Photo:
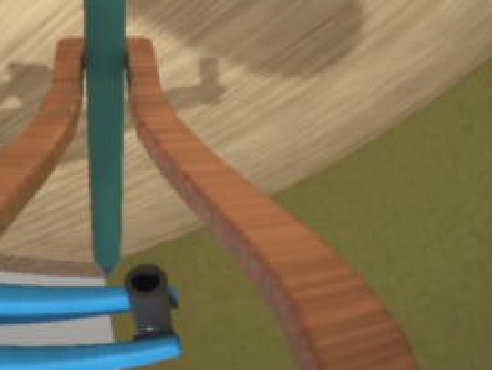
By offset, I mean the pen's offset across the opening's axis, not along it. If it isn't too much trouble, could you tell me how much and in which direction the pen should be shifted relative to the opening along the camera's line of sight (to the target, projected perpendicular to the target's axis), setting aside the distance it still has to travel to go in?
2 mm away from the camera
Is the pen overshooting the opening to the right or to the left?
left
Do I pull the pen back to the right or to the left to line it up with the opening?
right
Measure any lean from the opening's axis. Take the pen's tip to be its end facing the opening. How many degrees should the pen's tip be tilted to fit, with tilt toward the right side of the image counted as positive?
7°
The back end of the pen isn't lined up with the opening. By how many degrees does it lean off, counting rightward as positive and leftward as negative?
+7°
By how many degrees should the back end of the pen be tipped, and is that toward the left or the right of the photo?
7°, toward the left.
